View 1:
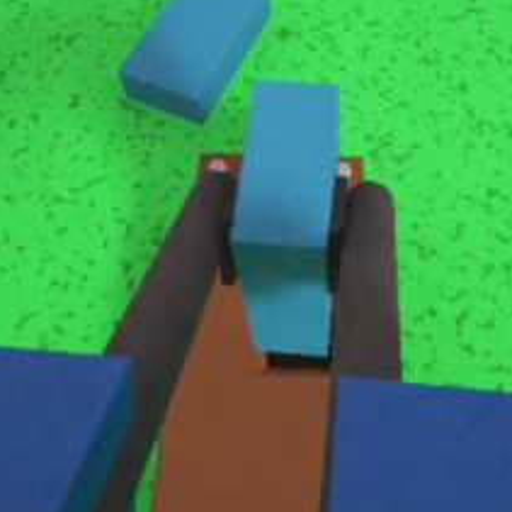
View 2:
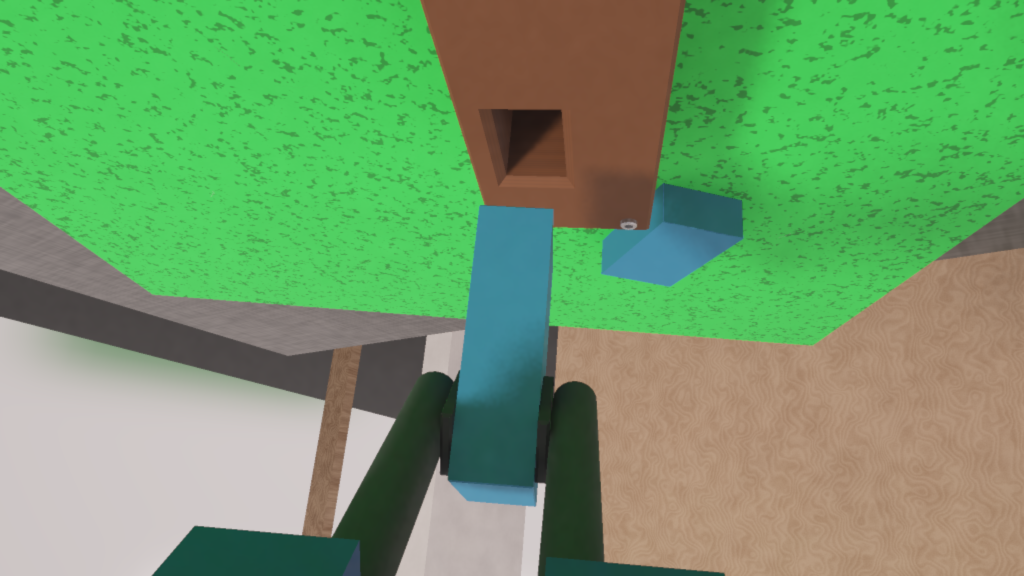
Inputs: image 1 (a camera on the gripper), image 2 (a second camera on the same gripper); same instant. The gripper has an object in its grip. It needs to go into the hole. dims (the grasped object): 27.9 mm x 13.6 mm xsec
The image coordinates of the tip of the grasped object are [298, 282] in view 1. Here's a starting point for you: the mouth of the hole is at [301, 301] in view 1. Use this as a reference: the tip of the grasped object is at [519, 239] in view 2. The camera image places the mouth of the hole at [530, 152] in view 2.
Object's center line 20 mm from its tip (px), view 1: [295, 240]
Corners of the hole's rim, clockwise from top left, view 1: [273, 242], [334, 244], [332, 367], [265, 365]
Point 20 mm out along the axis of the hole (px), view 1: [299, 263]
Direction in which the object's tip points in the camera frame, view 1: [0.03, 0.58, 0.81]
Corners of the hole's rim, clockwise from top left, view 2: [489, 114], [560, 115], [566, 184], [505, 183]
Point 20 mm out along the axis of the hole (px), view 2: [523, 235]
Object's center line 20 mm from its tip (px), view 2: [510, 334]
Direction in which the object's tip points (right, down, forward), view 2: [0.09, -0.92, 0.38]
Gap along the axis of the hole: 23 mm
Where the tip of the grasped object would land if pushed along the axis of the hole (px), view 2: [528, 138]
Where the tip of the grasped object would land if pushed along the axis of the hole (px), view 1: [301, 326]
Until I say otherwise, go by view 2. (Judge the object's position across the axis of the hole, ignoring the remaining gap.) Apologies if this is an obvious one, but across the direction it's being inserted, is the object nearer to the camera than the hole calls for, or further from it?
nearer
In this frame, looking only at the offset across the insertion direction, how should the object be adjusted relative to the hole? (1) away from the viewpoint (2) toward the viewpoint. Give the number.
1
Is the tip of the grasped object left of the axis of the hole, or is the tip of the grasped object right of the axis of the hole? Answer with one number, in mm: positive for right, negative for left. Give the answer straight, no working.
-1
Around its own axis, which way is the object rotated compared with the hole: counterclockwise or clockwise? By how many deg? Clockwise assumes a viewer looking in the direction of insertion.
3° clockwise
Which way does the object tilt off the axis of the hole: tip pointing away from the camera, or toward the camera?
Away
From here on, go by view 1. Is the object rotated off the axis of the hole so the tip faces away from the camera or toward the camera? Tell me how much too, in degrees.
2° away
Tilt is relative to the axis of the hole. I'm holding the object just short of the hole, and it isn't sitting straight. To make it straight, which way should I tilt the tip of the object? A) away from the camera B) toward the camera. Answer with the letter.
B
